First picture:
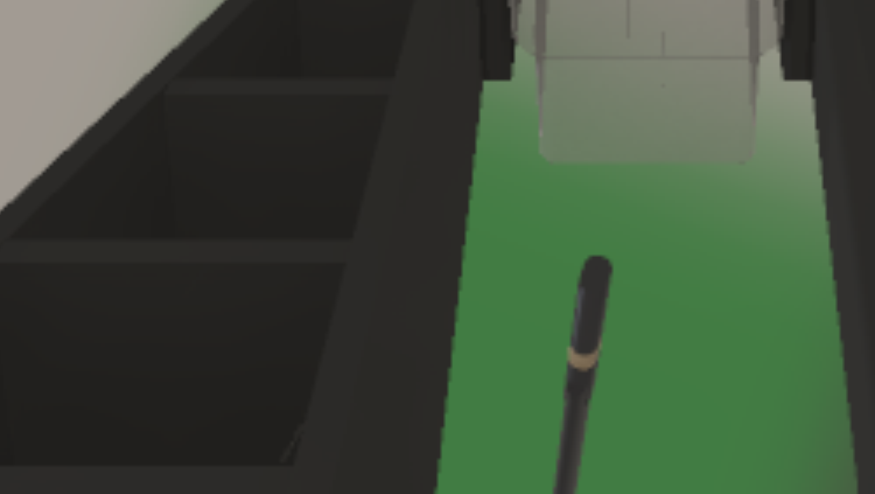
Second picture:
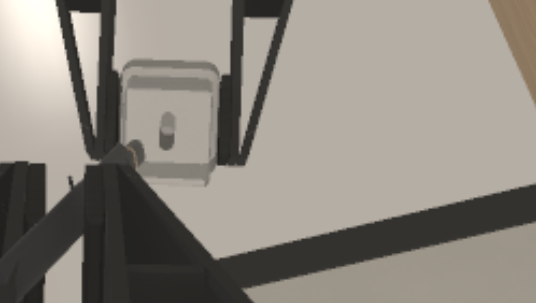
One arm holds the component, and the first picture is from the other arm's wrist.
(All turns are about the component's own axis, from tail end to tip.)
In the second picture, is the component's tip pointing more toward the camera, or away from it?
away
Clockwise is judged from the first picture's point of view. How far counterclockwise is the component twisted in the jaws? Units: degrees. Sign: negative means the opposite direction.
-13
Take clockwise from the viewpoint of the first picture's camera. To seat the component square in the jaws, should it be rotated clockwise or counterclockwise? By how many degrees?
counterclockwise, 13°
